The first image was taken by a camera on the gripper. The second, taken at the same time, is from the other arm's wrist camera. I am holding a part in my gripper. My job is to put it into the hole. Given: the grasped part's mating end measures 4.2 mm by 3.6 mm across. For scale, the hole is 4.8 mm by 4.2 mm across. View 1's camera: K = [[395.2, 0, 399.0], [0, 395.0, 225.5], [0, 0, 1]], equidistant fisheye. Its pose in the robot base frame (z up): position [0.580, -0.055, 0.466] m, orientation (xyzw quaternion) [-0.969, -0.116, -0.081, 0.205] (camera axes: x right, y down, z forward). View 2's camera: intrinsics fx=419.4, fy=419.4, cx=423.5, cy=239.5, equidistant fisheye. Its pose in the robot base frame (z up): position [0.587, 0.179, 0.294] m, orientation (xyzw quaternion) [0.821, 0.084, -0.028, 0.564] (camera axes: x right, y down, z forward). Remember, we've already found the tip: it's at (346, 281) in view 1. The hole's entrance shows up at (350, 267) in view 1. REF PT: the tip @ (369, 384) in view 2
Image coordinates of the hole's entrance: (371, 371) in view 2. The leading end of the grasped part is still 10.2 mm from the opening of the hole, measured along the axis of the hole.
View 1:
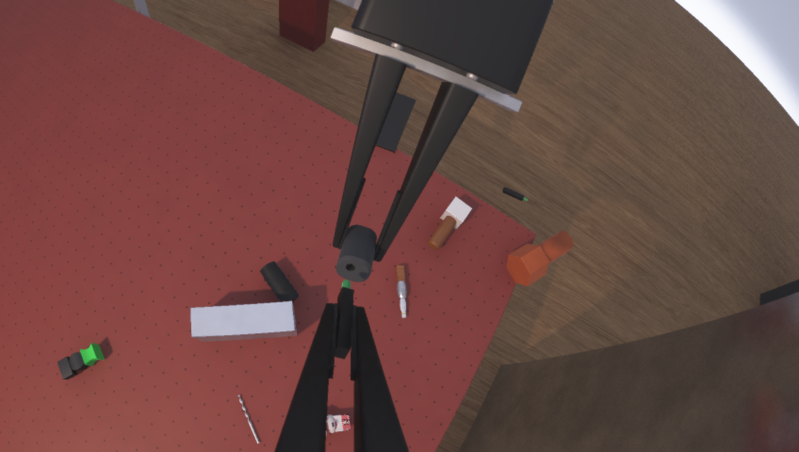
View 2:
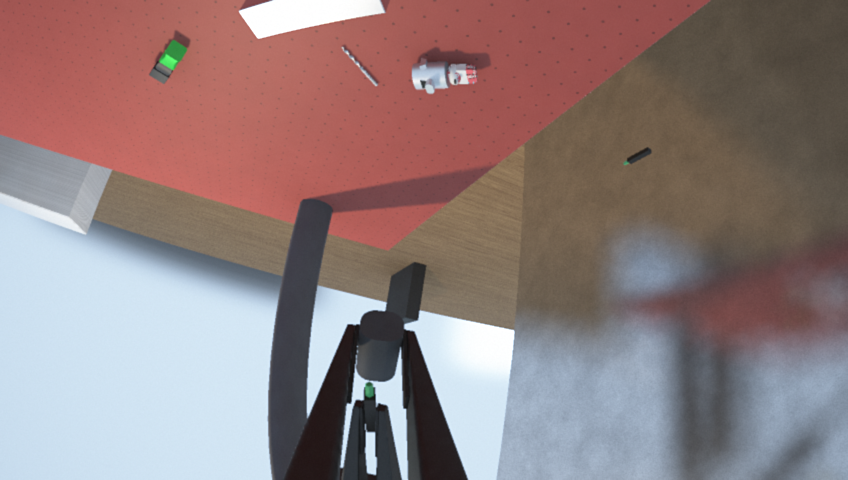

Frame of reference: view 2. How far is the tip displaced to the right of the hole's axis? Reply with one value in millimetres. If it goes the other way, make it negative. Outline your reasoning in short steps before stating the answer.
Tip at (369, 384), hole at (371, 371)
Gap along the axis ≈ 10.2 mm
Pushed straight in, it lands at (370, 370)
Its miss has a component of 0.5 px to the left
Scale that way ≈ 2.38 px/mm
Offset = 0.5 / 2.38 = 0.2 mm
So: -0.2
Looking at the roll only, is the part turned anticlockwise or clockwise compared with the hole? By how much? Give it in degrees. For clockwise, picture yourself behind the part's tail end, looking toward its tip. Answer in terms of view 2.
Can't tell exactly from this view: probably between 25° clockwise and 5° anticlockwise. I'd look again from closer, or from another side.
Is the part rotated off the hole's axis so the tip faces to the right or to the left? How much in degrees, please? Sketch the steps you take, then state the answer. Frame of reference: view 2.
Tip at (369, 384)
30 mm back along its center line: (371, 417)
If it were straight, that would be at (365, 416)
The difference has a component of 6.1 px to the right
At about 2.03 px/mm, that's 6.1 / 2.03 = 3.0 mm
Its tail end leans asin(3.0 / 30) = 6° that way, so its tip points to the left
So: Left, 6°
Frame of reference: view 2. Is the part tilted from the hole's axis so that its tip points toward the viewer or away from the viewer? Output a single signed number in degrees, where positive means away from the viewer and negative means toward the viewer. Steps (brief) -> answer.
Tip at (369, 384)
30 mm back along its center line: (371, 417)
If it were straight, that would be at (365, 416)
The difference has a component of 0.2 px away from the viewer
At about 1.72 px/mm, that's 0.2 / 1.72 = 0.1 mm
Its tail end leans asin(0.1 / 30) = 0° that way
So: 0
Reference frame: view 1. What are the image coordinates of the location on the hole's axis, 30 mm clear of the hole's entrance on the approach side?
(339, 312)
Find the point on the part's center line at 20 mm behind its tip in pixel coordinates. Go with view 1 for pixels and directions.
(344, 314)
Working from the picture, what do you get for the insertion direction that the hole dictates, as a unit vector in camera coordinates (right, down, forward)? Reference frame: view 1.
[0.05, -0.54, 0.84]
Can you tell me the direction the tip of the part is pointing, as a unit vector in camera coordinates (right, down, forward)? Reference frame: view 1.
[-0.05, -0.57, 0.82]
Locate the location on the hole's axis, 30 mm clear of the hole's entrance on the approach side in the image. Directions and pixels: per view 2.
(366, 406)
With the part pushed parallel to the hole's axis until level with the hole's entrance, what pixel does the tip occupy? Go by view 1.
(349, 267)
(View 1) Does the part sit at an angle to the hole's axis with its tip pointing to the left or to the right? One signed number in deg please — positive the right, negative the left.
-6
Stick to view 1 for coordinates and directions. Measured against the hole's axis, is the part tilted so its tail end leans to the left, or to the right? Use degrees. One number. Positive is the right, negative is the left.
6
